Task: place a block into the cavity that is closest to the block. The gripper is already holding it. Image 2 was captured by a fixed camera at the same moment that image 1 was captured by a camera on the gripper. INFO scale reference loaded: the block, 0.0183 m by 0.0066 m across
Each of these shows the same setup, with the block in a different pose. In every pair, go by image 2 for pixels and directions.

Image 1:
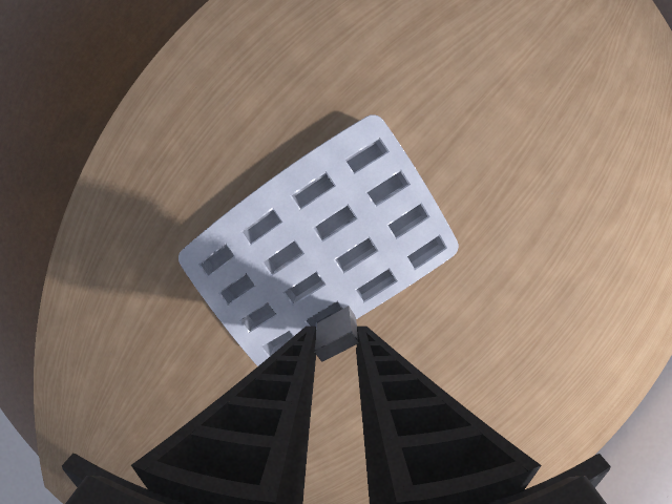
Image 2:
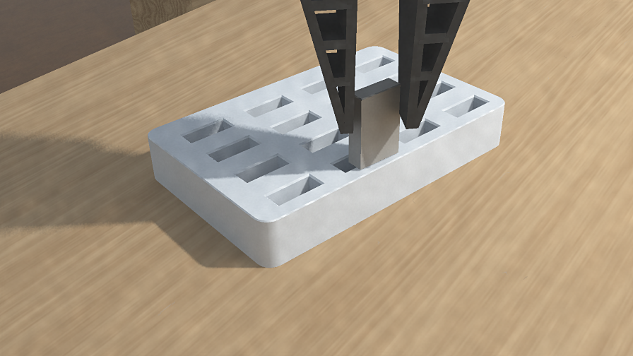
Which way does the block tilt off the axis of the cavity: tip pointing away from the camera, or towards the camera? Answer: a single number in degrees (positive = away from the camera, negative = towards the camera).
0

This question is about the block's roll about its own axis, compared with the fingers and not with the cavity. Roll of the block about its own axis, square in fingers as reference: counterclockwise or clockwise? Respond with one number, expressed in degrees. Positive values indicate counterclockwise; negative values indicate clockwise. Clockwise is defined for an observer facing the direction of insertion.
+31

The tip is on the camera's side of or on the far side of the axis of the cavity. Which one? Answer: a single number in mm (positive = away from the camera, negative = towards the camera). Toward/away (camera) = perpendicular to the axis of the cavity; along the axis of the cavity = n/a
-0.1

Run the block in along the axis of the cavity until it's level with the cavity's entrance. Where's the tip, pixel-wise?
(373, 158)

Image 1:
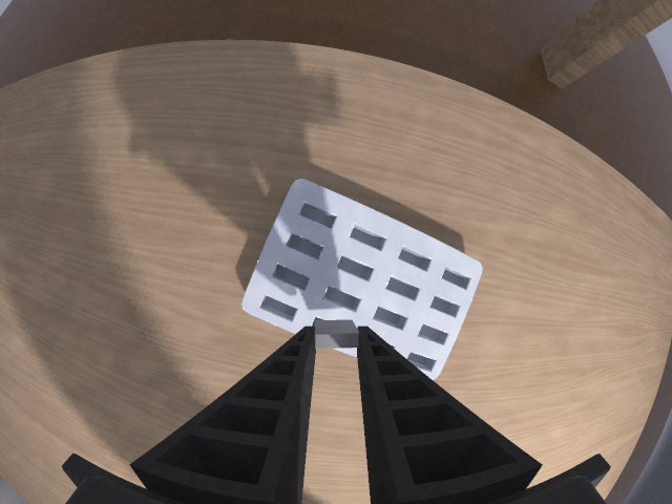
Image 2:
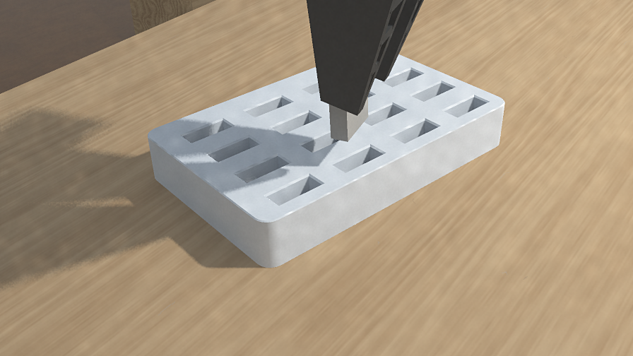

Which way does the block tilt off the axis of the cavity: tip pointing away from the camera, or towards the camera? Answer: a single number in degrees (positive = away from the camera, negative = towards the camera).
+2

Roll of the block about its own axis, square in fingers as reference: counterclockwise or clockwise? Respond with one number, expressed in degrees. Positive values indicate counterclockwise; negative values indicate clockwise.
+1

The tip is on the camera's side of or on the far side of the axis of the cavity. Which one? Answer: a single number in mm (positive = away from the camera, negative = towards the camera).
+3.4

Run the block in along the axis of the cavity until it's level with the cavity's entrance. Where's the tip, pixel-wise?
(349, 153)

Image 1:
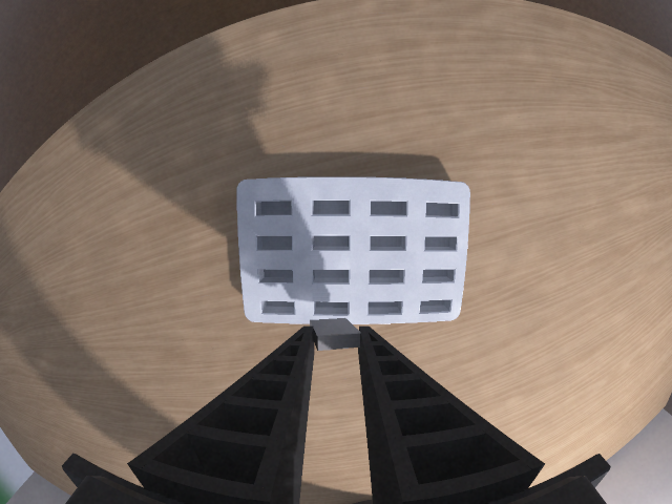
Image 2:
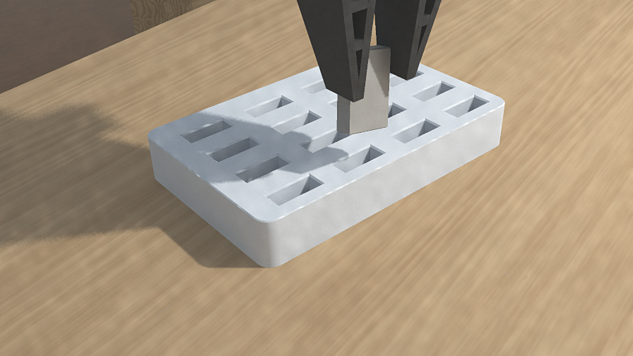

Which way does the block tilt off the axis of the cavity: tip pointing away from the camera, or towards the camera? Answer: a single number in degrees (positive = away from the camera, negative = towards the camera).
-16

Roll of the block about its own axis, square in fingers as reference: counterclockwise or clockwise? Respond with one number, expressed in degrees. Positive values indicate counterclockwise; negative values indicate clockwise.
+1

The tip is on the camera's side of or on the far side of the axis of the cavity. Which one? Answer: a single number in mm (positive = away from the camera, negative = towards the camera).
-3.3

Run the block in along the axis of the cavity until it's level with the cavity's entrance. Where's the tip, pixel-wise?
(361, 163)

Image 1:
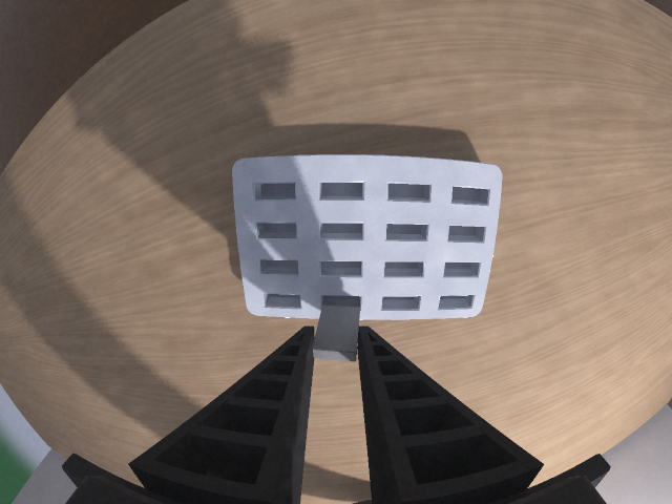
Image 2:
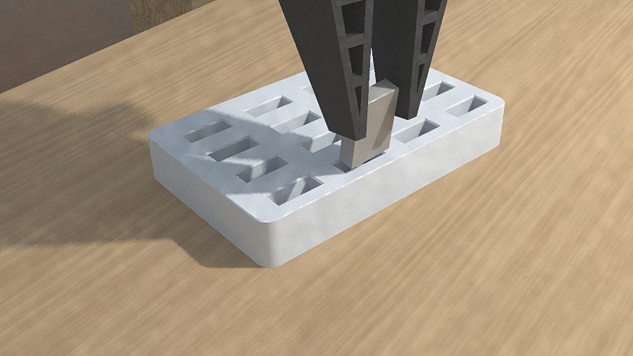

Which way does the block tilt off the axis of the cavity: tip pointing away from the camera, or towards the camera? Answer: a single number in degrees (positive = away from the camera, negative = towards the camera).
+11

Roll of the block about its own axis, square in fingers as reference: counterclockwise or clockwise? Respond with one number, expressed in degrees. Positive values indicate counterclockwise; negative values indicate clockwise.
+1

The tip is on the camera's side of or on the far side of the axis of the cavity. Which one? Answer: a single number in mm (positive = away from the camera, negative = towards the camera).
-1.8

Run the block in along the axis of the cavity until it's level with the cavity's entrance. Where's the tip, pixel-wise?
(364, 160)

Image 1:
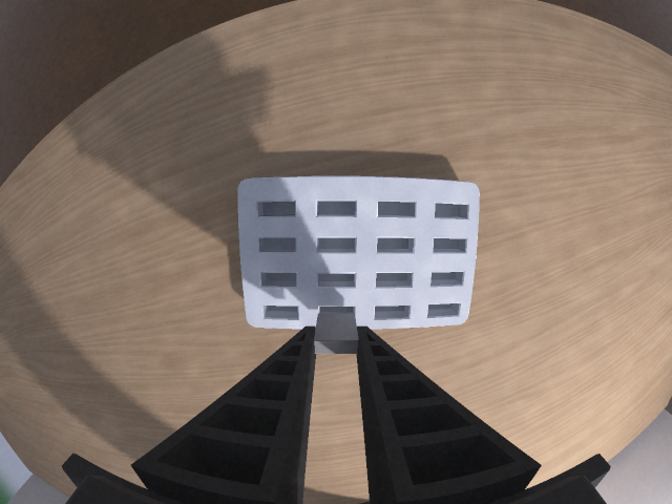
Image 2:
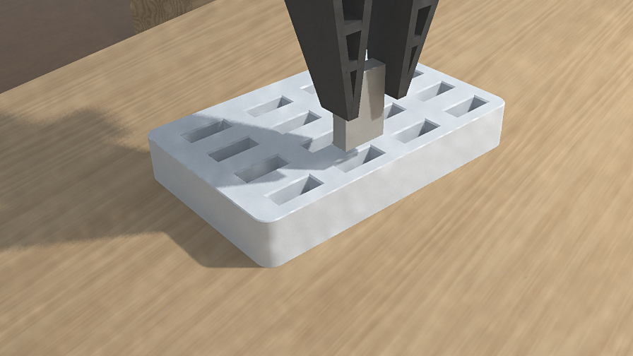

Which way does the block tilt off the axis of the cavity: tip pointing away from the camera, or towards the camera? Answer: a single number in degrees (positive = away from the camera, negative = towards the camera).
0

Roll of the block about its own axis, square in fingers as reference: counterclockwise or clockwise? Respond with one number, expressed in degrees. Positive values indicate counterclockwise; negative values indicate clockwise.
0

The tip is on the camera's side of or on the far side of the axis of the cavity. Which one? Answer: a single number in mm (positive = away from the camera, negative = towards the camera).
0.0

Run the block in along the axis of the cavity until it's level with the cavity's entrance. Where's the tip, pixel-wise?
(358, 158)
